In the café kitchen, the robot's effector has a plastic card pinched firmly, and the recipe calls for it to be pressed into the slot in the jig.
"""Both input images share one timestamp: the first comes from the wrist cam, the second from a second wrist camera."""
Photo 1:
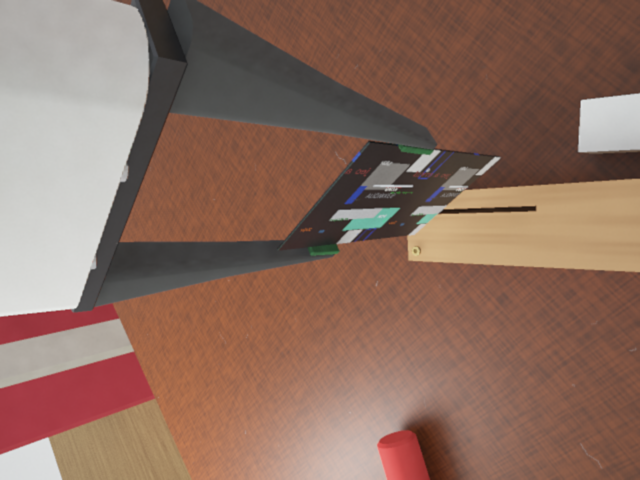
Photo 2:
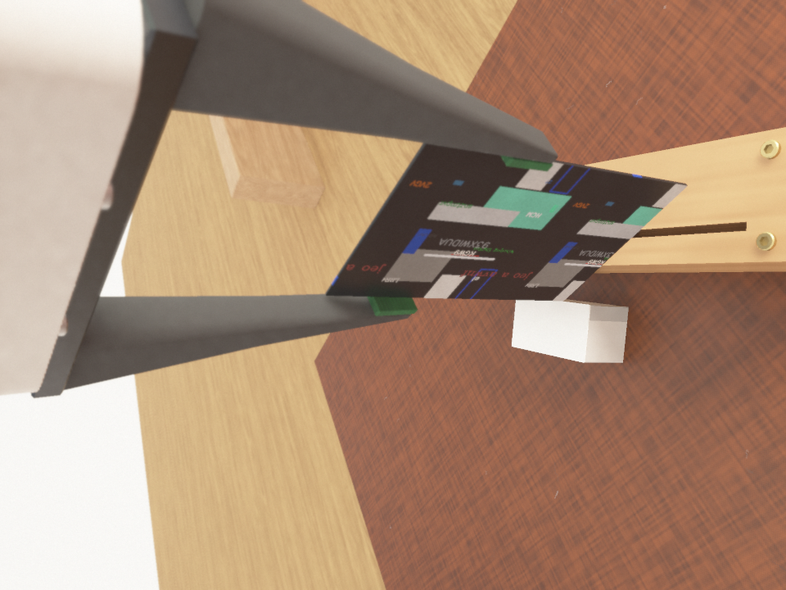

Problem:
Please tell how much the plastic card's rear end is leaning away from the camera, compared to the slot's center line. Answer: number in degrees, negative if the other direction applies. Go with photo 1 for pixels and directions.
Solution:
1

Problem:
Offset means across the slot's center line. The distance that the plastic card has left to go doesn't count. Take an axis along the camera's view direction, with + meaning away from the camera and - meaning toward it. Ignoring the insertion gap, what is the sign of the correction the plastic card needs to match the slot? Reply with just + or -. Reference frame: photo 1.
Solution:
-

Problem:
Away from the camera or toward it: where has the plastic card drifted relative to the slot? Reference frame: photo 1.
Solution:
Away from it

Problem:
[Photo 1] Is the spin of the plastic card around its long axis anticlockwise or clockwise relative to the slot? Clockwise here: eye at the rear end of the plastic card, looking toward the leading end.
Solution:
anticlockwise

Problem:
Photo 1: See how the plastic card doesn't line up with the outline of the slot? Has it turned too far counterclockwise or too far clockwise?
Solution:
counterclockwise

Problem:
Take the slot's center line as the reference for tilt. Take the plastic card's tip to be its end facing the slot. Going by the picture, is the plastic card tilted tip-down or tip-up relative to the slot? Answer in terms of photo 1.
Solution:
tip-down

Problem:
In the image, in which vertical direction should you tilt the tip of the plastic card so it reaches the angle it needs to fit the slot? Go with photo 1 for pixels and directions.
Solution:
Up

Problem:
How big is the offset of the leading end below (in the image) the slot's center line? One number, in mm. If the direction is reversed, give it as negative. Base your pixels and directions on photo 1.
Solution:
-7

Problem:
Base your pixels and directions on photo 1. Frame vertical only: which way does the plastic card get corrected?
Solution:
Toward the bottom

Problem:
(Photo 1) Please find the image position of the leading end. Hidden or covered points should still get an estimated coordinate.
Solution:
[453, 198]

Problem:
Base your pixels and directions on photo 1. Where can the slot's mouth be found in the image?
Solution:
[476, 210]

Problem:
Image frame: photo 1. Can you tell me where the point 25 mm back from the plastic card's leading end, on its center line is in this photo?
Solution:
[423, 199]

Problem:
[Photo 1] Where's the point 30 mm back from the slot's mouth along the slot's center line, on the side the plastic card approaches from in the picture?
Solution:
[444, 214]

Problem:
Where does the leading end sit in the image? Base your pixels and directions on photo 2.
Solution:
[619, 247]

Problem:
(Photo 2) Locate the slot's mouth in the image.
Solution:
[660, 232]

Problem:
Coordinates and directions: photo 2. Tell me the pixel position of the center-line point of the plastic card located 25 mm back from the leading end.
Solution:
[559, 242]

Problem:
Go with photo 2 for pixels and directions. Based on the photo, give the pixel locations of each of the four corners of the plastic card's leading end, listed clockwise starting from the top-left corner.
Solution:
[565, 296], [682, 187], [684, 189], [566, 298]

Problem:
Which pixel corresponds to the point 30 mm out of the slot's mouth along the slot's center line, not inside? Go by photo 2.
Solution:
[593, 222]

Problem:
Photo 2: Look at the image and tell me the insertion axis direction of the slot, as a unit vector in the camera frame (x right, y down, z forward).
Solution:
[0.85, 0.05, 0.52]

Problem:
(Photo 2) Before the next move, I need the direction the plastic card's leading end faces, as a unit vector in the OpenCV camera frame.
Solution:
[0.84, 0.02, 0.54]

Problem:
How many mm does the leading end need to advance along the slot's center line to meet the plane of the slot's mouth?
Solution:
20 mm

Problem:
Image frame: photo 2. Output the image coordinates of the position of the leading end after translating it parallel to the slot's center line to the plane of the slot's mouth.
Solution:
[662, 252]

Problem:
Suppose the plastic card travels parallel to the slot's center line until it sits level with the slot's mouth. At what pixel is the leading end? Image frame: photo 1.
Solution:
[473, 197]

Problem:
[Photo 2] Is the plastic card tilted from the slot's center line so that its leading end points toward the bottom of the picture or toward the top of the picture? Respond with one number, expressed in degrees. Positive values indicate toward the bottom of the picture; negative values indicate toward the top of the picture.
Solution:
-1
